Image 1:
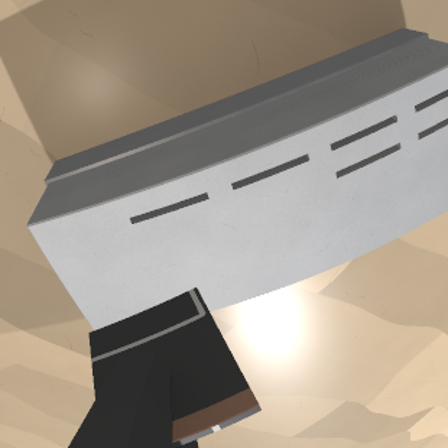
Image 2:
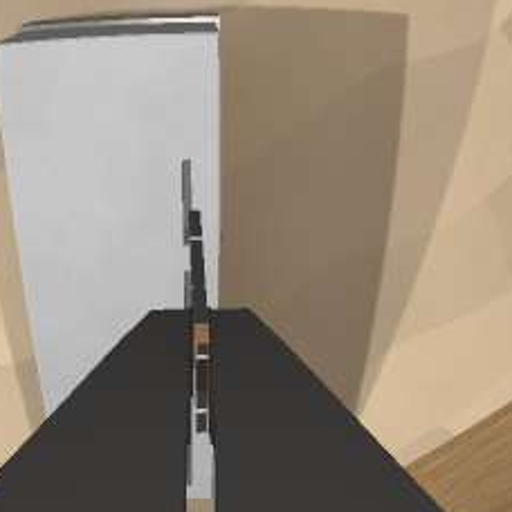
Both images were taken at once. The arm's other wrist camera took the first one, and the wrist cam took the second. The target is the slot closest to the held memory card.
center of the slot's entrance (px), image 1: (168, 209)
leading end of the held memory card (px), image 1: (144, 314)
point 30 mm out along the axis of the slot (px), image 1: (172, 275)
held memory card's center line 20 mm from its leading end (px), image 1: (165, 385)
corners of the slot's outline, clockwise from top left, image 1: (129, 218), (206, 192), (209, 198), (132, 224)
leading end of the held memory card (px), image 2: (195, 259)
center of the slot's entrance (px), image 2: (187, 204)
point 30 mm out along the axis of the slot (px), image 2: (186, 256)
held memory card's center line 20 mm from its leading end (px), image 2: (199, 335)
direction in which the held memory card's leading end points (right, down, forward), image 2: [0.03, -0.69, 0.72]
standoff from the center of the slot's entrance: 42.4 mm
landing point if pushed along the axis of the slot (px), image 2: (194, 183)
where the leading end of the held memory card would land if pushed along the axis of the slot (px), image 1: (148, 209)
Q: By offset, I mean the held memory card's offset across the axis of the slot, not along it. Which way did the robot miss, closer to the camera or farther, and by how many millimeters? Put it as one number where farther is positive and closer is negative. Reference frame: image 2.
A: -5.7 mm
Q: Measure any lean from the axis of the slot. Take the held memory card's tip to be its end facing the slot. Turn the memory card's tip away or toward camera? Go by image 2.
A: away
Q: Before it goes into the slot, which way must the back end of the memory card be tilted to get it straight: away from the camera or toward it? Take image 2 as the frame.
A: The back end must be tilted 14° toward the camera.
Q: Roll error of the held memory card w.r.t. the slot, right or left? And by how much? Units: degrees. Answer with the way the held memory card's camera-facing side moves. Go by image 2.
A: 1° left
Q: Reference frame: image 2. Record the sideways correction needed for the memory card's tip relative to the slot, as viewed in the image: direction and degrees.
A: Right, 2°
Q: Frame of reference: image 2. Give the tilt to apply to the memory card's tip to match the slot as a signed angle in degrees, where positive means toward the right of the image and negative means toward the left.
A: +2°
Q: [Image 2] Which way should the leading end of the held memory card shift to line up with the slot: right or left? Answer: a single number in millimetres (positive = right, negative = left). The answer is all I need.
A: -1.9
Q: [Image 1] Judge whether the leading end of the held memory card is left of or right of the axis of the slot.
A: left
